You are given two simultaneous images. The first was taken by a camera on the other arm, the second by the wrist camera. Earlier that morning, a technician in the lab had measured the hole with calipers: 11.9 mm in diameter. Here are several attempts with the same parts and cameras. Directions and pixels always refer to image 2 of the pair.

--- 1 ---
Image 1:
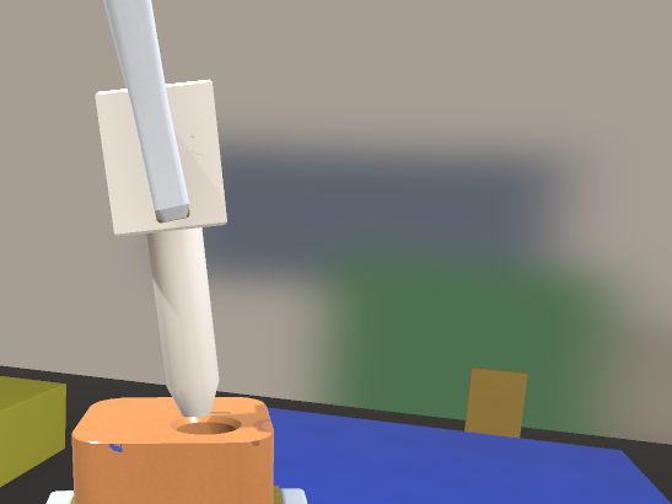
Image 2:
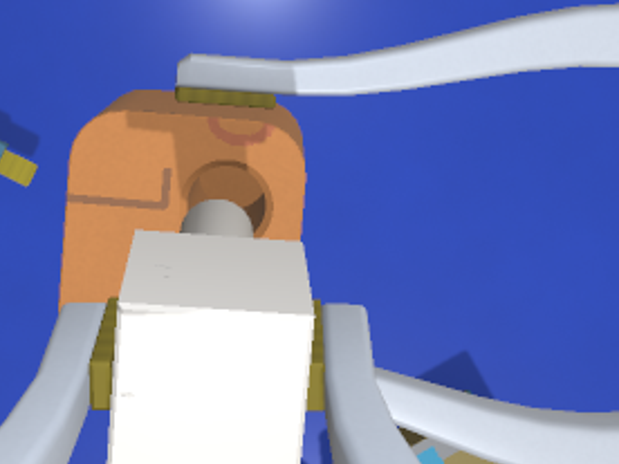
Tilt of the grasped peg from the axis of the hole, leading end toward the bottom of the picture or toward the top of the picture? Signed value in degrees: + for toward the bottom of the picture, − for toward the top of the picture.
-6
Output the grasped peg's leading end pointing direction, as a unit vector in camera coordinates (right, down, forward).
[-0.04, -0.19, 0.98]

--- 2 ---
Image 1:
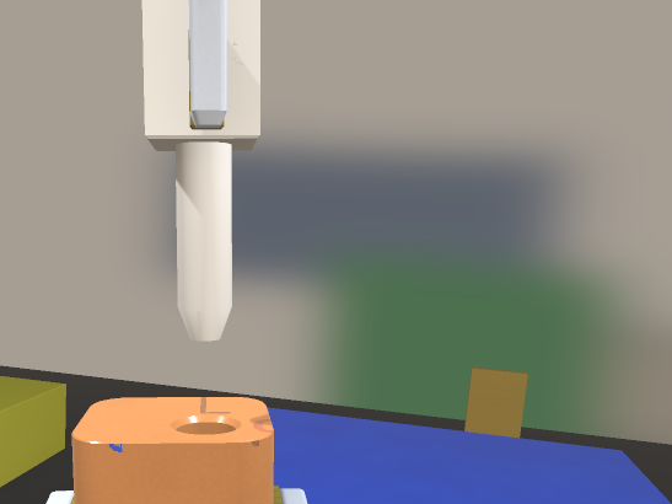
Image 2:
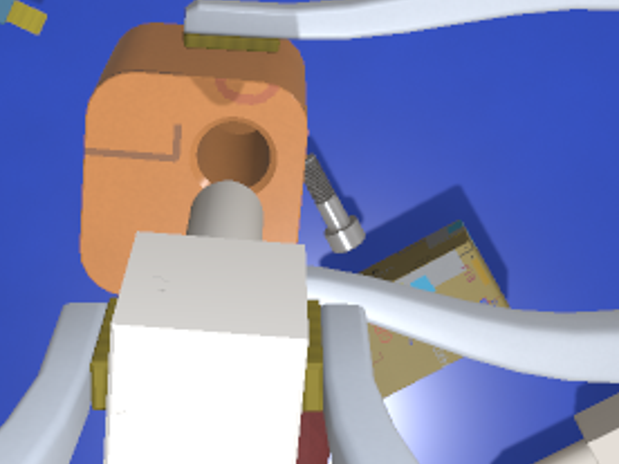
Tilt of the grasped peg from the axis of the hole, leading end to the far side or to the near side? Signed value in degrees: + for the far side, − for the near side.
0
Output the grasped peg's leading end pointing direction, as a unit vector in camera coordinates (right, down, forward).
[0.00, -0.27, 0.96]
